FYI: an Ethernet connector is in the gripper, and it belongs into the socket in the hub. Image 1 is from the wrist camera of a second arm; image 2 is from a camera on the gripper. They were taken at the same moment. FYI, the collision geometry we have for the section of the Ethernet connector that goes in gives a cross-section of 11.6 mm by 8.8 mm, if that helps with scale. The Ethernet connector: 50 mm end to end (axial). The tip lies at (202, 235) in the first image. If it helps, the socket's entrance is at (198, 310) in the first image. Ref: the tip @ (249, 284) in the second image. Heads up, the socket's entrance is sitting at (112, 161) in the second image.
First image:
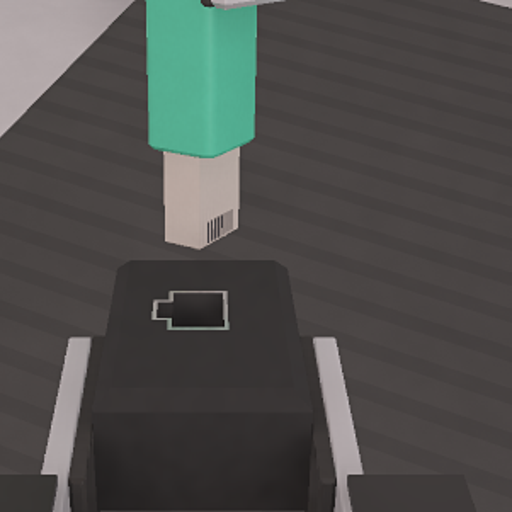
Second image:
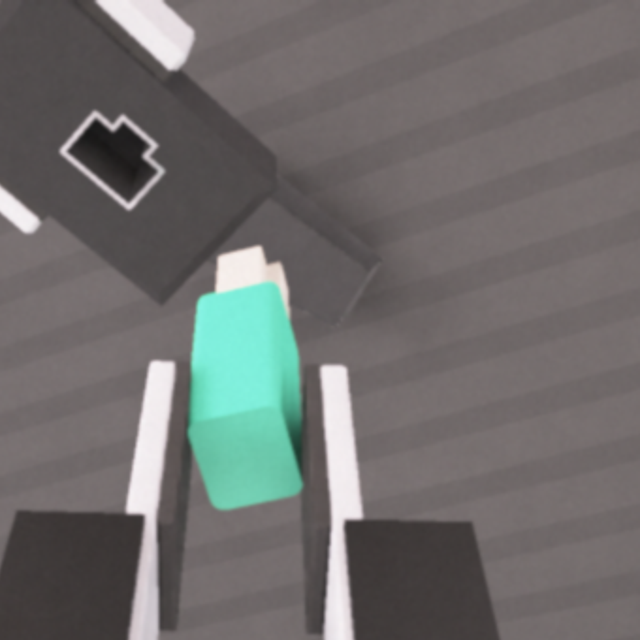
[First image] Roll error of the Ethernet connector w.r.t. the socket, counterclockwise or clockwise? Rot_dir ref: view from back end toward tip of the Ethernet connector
Clockwise

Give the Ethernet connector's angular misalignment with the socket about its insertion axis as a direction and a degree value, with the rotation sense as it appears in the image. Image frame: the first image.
clockwise 33 deg

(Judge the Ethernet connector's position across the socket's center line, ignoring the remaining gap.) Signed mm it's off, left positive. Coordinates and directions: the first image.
-1 mm

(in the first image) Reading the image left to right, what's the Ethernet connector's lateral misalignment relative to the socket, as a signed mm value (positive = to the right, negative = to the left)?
+1 mm

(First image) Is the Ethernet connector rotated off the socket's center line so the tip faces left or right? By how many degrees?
0 degrees

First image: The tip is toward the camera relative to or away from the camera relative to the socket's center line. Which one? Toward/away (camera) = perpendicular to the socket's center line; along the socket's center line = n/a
Away
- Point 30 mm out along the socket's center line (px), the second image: (88, 242)
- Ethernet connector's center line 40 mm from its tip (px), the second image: (246, 418)
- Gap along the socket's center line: 1 mm
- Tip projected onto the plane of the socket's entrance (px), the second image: (249, 282)
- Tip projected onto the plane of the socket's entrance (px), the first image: (202, 240)

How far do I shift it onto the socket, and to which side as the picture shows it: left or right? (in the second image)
23 mm to the left

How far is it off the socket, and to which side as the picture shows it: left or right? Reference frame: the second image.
23 mm to the right
